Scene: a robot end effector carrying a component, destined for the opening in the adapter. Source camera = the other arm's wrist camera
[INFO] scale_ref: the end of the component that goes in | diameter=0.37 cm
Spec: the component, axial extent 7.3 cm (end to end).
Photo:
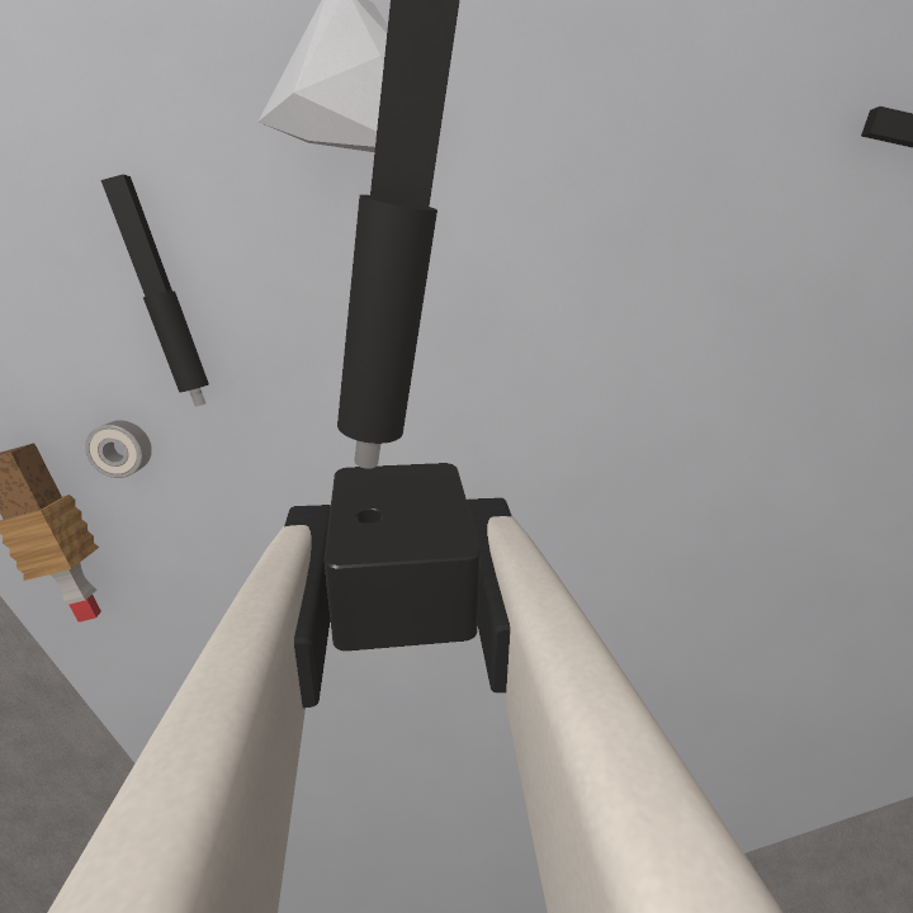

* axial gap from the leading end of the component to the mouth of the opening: 0.96 cm
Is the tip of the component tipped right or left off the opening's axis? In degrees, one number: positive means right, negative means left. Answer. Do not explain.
-9
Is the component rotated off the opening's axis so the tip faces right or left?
left
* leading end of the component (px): (366, 462)
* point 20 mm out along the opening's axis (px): (362, 400)
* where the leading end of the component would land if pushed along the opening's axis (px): (369, 515)
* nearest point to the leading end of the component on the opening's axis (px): (366, 462)
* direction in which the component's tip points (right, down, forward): [-0.18, 0.88, 0.45]
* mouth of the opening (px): (369, 515)
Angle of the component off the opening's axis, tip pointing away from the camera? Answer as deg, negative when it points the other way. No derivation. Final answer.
2
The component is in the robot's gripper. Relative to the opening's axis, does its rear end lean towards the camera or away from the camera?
towards
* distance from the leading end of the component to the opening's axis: 0.00 cm
